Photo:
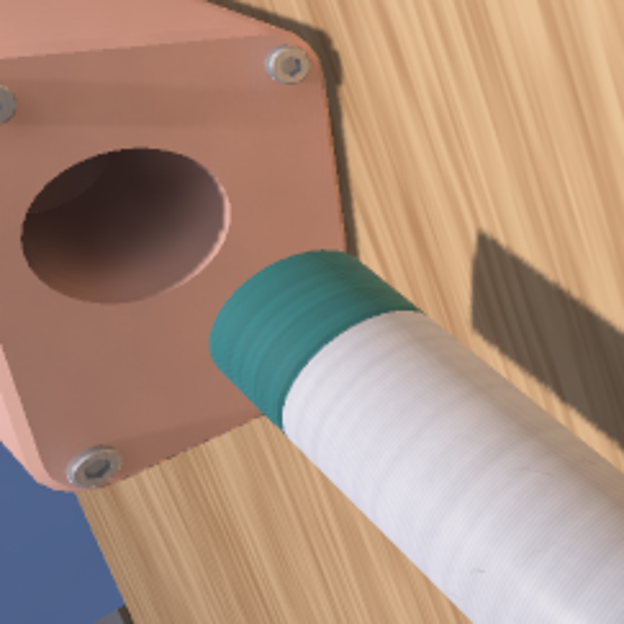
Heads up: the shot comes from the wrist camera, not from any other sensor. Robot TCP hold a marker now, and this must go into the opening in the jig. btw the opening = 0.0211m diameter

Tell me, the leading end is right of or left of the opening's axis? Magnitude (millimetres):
Right, 3 mm
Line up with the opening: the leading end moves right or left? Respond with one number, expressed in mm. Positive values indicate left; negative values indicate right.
3
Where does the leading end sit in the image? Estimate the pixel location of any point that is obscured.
[292, 311]
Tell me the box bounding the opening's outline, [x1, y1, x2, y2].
[21, 148, 230, 303]
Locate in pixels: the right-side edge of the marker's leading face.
[357, 275]
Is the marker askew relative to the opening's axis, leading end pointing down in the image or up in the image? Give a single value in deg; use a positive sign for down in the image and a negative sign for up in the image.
-10.4
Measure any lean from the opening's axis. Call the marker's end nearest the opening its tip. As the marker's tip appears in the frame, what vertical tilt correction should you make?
Tip tilted down
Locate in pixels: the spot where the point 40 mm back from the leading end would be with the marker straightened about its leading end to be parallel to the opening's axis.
[525, 462]
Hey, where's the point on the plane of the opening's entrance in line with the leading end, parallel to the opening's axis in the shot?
[170, 232]
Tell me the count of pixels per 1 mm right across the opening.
9.8
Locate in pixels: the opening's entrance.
[135, 226]
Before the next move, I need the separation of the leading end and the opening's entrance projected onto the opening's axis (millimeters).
30 mm
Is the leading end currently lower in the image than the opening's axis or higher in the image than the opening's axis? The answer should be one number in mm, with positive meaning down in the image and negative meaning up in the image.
3
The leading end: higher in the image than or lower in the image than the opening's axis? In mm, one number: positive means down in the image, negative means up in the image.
3
